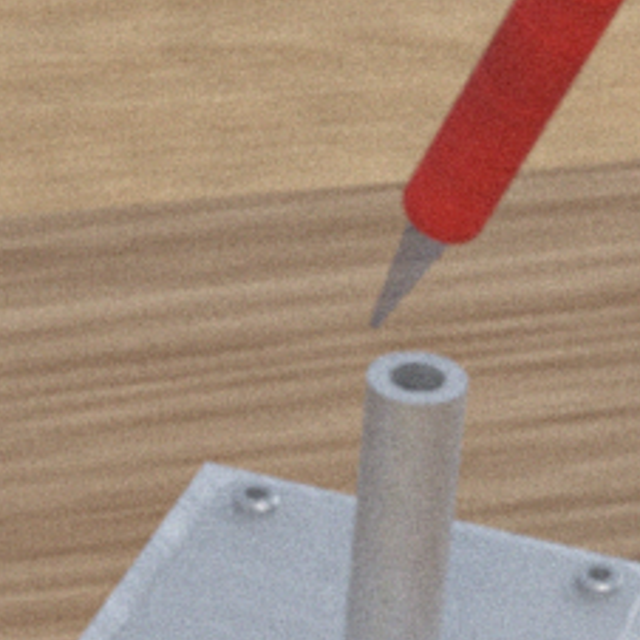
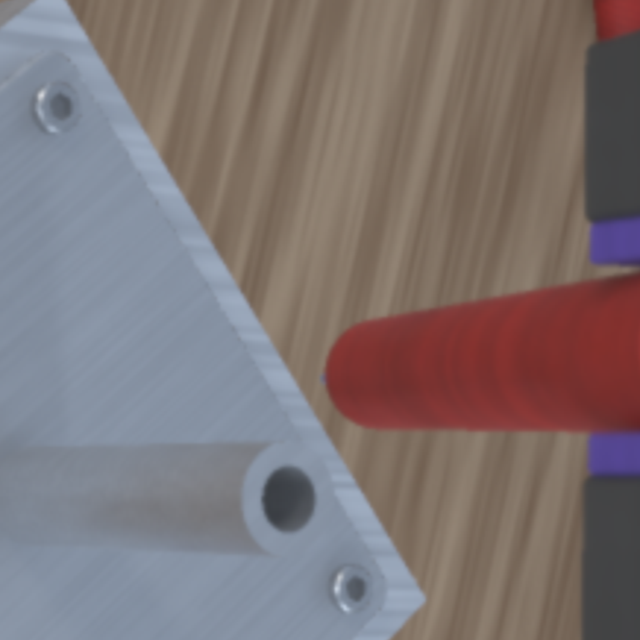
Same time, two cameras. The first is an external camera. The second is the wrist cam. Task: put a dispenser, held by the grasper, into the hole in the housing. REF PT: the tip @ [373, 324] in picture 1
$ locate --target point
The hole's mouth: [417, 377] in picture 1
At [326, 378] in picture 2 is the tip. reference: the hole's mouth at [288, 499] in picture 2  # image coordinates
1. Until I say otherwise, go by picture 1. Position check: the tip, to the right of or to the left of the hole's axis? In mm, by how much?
Left, 5.0 mm
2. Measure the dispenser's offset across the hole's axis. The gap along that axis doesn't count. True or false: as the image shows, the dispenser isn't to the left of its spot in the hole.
False
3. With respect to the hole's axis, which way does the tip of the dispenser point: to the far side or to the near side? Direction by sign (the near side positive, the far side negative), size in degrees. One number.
-21.2
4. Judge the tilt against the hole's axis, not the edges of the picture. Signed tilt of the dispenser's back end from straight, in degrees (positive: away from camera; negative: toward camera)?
-21.2°
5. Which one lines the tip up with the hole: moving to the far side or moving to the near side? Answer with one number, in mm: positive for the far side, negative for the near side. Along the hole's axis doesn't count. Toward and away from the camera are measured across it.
10.6
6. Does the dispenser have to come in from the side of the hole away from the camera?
No
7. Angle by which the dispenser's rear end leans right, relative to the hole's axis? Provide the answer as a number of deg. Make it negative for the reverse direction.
17.2
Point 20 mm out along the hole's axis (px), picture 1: [433, 209]
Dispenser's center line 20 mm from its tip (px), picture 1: [445, 205]
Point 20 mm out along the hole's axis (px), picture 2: [438, 500]
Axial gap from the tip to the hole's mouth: 11.9 mm
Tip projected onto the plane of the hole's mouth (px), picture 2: [241, 383]
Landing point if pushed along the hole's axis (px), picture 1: [364, 426]
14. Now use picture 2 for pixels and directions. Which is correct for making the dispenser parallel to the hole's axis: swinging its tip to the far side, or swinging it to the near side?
Near side
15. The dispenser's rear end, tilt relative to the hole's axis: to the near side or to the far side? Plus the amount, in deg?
Near side, 27.1 degrees
